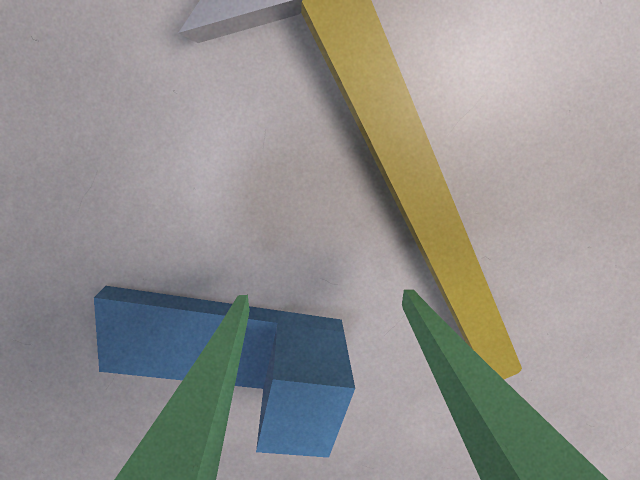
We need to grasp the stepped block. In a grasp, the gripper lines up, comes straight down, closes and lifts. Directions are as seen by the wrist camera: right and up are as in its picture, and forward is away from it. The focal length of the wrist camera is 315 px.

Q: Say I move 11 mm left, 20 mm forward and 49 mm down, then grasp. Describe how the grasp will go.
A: It's held firmly, and lifts cleanly.

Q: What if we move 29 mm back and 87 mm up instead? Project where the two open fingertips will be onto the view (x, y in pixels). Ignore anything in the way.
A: [226, 28] and [427, 32]

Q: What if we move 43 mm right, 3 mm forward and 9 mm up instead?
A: [358, 277] and [505, 272]

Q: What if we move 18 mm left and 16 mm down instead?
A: [203, 344] and [358, 337]

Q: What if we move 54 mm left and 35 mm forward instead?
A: [155, 288] and [278, 284]
